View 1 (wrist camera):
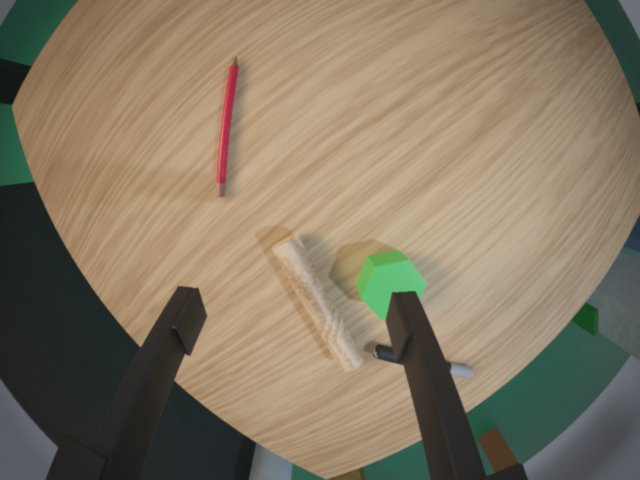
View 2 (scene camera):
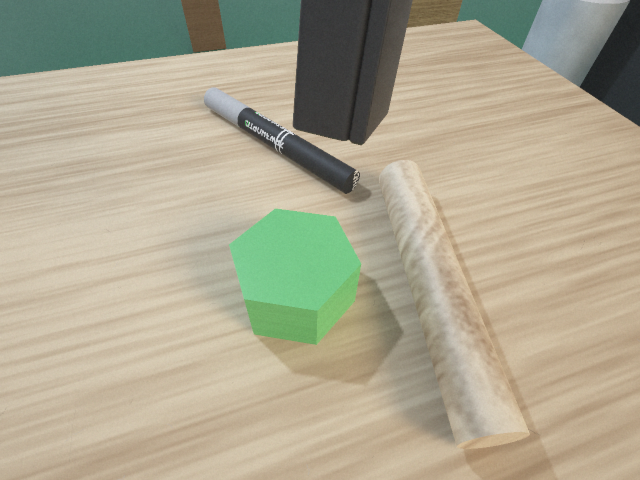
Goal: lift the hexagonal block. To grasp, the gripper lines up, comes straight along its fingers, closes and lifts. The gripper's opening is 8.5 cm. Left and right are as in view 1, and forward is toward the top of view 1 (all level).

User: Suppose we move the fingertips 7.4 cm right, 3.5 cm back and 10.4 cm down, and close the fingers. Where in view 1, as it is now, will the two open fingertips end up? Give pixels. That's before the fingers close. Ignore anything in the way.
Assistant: (342, 286) and (433, 284)

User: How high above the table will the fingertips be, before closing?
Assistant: 2.0 cm

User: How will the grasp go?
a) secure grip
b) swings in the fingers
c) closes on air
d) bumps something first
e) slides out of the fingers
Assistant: a

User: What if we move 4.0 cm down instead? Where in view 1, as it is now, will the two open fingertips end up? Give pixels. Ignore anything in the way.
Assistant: (229, 273) and (371, 275)

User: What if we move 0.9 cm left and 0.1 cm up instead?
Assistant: (185, 301) and (368, 308)
